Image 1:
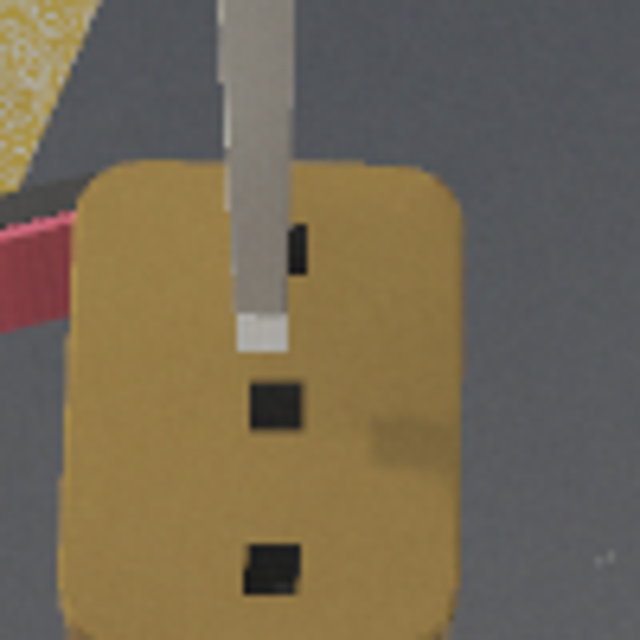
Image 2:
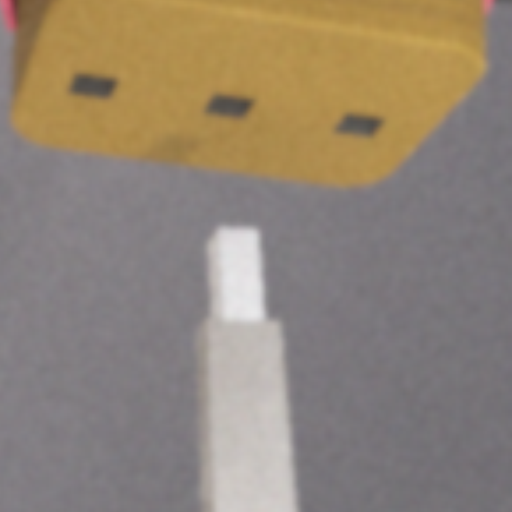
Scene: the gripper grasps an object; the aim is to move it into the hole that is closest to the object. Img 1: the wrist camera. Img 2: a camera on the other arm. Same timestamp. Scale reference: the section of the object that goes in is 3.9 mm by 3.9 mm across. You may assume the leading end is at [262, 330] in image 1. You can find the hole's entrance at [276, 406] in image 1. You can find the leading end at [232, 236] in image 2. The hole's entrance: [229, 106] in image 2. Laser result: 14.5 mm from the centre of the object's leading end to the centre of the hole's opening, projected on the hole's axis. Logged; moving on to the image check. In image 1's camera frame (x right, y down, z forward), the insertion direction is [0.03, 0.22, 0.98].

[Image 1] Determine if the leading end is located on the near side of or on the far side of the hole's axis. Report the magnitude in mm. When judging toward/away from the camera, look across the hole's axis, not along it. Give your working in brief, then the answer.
Image 1: leading end at [262, 330], hole at [276, 406]
Image 2: leading end at [232, 236], hole at [229, 106]
Let g be the gap along the axis, d the offset away from image 1's camera, and s the offset to the right in image 1
s ≈ -1.3 mm
In image 1 it looks 5.9 mm out along the axis: 0.39 g + 0.92 d + 0.01 s = 5.9
In image 2 it looks 12.4 mm out along the axis: 0.89 g + 0.12 d + 0.43 s = 12.4
Solving: g = 14.5 mm, d = 0.3 mm
Answer: far side, 0.3 mm
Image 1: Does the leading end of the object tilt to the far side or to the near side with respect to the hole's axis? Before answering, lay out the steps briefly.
If it were straight, the object would be seen about 25° from end-on
It's seen about 29° from end-on
Its tail end leans 29 - 25 = 4° to the far side, so its leading end points to the near side
Answer: near side
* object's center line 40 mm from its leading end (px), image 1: [259, 30]
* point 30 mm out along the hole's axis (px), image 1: [281, 242]
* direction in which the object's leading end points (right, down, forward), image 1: [0.04, 0.28, 0.96]
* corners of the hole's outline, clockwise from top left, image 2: [214, 93], [256, 99], [243, 119], [202, 113]
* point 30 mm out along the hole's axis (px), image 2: [224, 389]
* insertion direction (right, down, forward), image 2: [0.02, -0.99, 0.14]
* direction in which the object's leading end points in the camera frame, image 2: [-0.05, -0.99, 0.13]
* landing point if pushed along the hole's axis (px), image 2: [234, 100]
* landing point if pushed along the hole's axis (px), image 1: [261, 404]
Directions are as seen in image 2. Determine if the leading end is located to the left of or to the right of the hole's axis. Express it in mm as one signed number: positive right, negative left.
0.6
